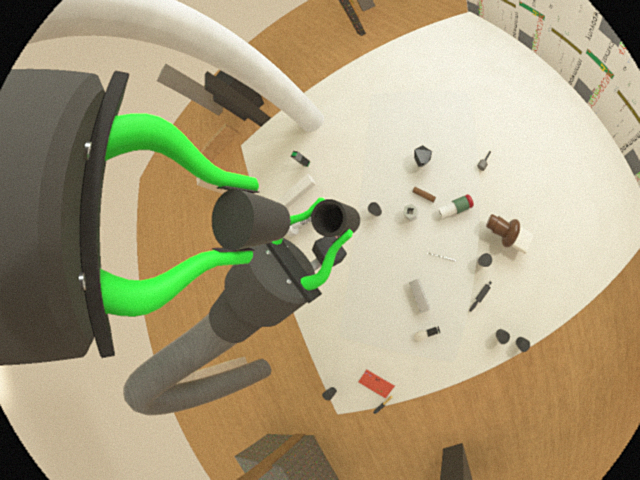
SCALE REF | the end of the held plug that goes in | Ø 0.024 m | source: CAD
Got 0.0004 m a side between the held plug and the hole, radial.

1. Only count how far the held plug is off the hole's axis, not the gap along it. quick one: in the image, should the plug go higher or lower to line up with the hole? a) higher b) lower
a
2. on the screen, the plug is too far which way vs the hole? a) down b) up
a
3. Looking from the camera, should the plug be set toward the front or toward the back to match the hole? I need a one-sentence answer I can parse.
It should be set toward the front.
